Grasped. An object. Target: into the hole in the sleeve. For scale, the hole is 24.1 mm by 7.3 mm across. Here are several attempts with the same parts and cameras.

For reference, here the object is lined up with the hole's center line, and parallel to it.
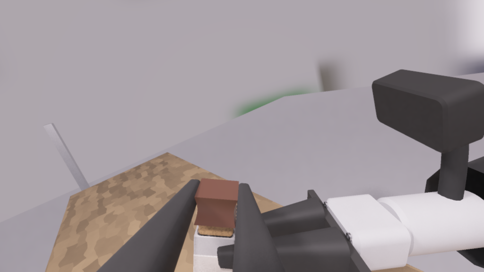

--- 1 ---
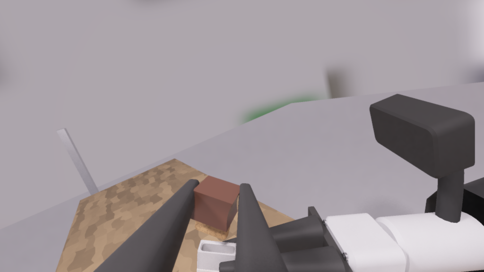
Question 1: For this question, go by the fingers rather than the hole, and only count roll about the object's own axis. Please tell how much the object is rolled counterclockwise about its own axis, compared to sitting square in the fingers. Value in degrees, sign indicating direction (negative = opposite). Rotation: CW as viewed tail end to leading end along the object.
-15
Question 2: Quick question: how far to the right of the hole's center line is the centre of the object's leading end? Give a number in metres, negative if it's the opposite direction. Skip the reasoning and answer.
-0.0057
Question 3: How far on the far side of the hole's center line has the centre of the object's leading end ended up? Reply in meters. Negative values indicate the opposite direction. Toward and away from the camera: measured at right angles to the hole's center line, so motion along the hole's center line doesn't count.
-0.0033
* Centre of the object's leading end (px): [211, 231]
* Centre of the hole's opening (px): [218, 247]
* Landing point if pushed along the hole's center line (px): [210, 251]
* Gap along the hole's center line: 0.0171 m

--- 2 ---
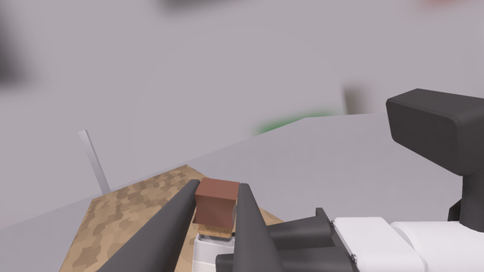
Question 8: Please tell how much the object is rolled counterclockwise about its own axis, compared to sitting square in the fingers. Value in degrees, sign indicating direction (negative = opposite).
-4
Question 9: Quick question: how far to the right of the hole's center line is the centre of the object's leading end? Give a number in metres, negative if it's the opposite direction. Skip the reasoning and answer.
-0.0019
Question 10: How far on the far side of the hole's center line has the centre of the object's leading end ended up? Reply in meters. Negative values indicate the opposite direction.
0.0003
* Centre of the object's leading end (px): [214, 232]
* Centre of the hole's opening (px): [216, 239]
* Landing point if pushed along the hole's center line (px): [214, 238]
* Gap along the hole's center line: 0.0049 m

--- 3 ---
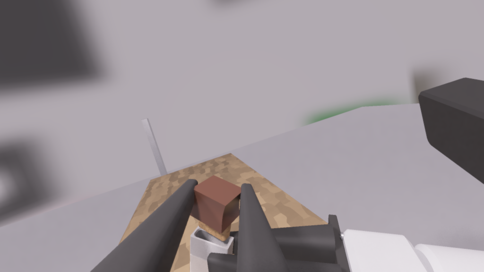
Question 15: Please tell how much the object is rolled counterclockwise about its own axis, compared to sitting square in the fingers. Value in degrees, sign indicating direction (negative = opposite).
-29
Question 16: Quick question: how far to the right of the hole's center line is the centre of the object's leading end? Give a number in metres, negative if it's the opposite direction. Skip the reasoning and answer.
0.0007
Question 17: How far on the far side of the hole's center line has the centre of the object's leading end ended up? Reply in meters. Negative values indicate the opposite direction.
0.0018
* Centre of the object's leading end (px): [213, 231]
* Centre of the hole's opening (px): [212, 236]
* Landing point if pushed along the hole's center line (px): [213, 234]
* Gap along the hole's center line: 0.0034 m

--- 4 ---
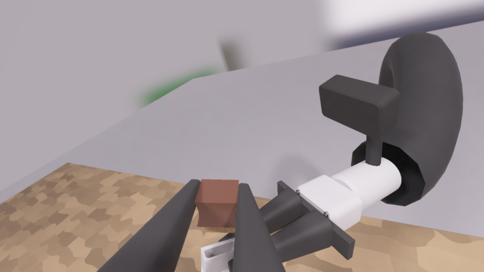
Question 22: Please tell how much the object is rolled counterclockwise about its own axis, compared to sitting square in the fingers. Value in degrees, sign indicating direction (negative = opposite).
0
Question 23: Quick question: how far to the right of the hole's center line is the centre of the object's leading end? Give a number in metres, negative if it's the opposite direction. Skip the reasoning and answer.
-0.0017
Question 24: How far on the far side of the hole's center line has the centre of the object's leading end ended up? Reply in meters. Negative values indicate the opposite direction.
0.0038
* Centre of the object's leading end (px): [220, 228]
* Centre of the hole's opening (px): [221, 248]
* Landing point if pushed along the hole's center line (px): [219, 244]
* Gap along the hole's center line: 0.0148 m

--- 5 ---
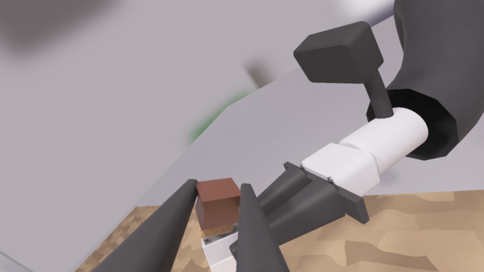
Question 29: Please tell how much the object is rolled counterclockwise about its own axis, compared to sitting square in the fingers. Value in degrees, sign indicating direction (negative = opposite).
23
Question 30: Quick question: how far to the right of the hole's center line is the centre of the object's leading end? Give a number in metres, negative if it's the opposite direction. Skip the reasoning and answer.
-0.0028
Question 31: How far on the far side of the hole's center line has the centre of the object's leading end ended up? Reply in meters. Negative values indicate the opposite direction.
0.0000
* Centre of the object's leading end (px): [215, 231]
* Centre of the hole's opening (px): [221, 234]
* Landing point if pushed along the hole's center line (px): [217, 236]
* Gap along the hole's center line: 0.0038 m

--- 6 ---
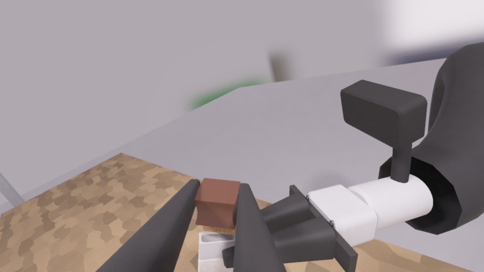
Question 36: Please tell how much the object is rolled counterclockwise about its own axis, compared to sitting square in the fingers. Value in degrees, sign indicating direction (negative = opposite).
-7
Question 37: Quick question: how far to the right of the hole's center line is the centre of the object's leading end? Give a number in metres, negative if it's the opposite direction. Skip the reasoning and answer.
0.0006
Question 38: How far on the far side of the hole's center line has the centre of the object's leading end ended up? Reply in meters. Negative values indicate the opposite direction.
-0.0044
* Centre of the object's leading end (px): [219, 229]
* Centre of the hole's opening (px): [218, 236]
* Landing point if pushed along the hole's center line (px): [219, 240]
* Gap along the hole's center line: 0.0108 m

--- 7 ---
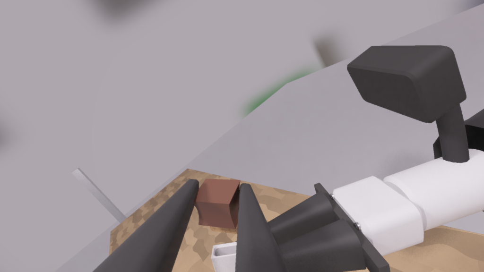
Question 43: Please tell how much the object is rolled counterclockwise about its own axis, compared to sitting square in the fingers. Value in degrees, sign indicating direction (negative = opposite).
-15
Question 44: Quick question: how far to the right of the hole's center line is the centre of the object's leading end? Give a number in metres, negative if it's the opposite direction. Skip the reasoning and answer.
0.0006
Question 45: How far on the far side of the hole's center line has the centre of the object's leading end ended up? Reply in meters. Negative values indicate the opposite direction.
0.0024
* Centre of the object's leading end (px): [226, 228]
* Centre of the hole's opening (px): [231, 248]
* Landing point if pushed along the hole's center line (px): [231, 246]
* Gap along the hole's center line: 0.0162 m
